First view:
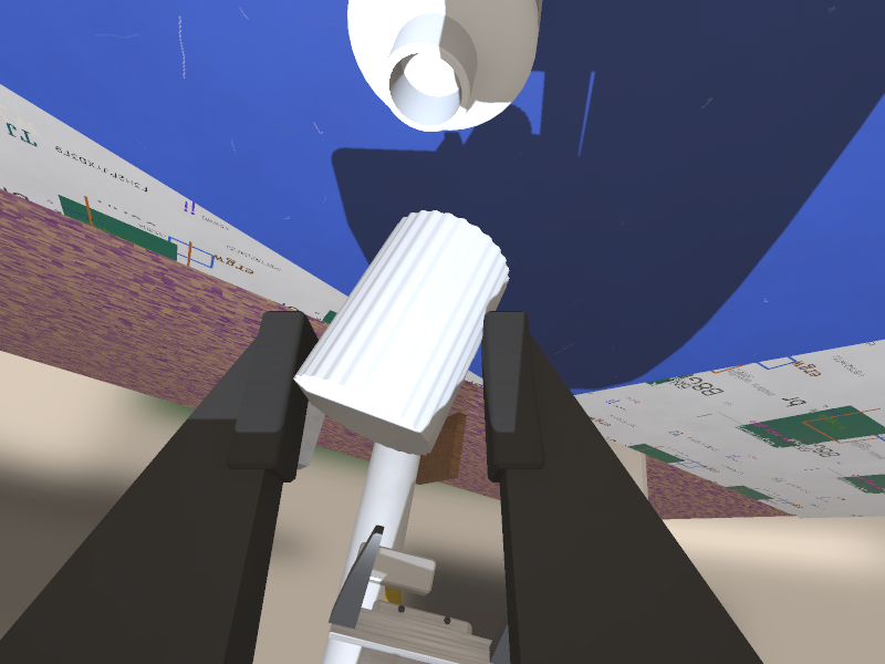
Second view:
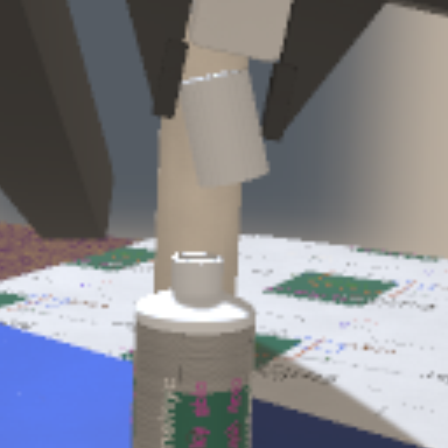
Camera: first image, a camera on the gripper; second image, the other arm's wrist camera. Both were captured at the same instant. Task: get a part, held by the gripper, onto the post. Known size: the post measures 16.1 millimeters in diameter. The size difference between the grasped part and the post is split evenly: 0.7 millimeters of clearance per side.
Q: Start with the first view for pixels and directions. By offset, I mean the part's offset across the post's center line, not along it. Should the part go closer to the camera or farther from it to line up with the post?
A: Closer
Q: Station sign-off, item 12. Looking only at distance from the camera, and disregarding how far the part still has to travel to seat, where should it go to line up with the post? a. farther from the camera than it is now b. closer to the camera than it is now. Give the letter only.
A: b
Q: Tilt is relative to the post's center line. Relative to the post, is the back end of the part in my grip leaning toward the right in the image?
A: No
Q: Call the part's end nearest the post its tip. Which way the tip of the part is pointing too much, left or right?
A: It points too much to the right.
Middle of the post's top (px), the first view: (425, 92)
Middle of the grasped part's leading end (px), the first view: (450, 260)
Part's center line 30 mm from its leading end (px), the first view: (364, 412)
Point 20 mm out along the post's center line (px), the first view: (401, 166)
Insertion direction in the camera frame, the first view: [0.17, -0.85, 0.50]
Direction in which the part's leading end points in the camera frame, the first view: [0.41, -0.79, 0.47]
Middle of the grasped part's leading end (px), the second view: (234, 178)
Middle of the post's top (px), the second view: (197, 257)
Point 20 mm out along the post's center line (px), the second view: (200, 193)
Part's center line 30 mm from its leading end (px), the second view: (212, 79)
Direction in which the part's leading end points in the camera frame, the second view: [0.20, 0.97, 0.14]
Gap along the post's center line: 26.5 mm
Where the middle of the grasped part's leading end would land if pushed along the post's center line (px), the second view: (230, 266)
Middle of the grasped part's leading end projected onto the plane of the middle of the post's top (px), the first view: (470, 159)
